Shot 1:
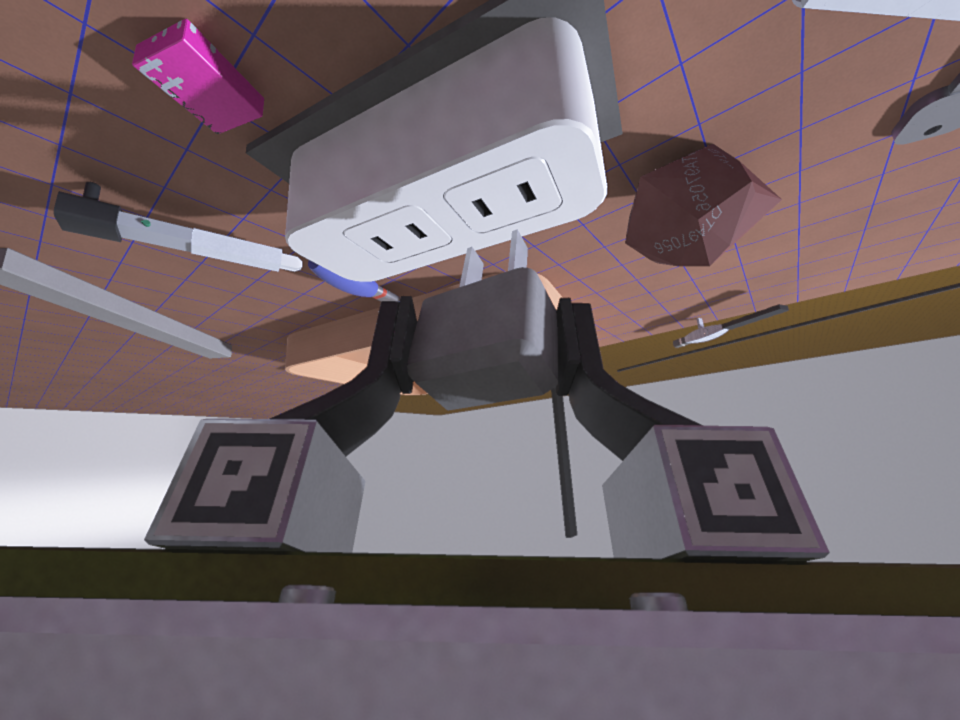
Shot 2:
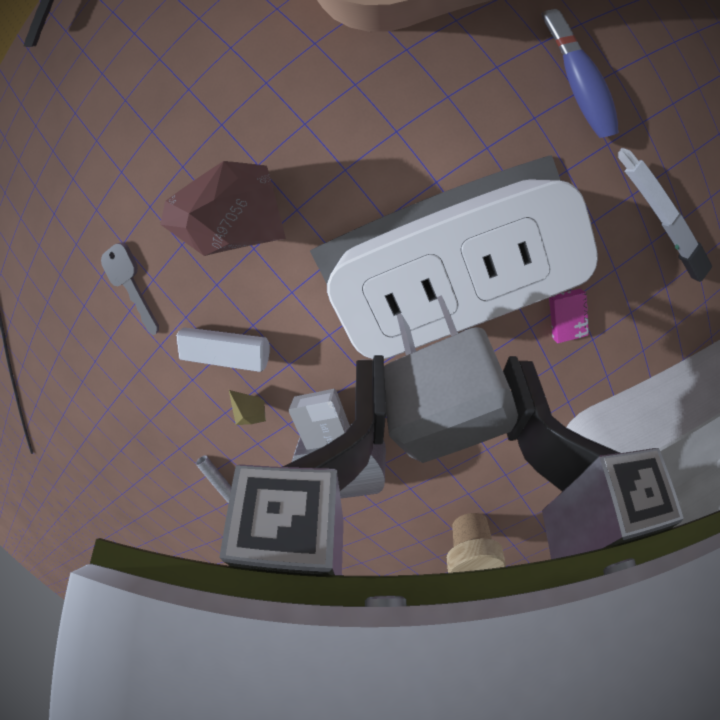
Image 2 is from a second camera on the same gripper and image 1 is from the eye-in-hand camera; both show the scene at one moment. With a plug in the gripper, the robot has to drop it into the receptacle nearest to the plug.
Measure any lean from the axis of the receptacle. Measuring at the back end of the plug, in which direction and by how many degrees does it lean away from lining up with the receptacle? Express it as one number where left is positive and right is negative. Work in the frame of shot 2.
-4°
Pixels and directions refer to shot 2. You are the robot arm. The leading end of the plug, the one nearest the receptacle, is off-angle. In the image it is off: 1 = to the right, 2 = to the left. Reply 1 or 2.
2
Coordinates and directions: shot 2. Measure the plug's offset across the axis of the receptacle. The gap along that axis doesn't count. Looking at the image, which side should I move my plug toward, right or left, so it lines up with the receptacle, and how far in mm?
Left, 3 mm
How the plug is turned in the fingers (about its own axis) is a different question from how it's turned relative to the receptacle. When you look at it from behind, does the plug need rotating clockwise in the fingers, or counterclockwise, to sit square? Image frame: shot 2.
clockwise
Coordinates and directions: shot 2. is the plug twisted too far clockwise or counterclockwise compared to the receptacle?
counterclockwise
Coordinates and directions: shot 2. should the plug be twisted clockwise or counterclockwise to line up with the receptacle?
clockwise
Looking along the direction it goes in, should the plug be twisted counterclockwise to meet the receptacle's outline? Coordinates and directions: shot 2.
No.
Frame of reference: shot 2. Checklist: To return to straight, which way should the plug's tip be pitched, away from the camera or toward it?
The tip should be pitched 22° away from the camera.
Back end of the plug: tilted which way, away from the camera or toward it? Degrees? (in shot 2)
Away from the camera, 22°
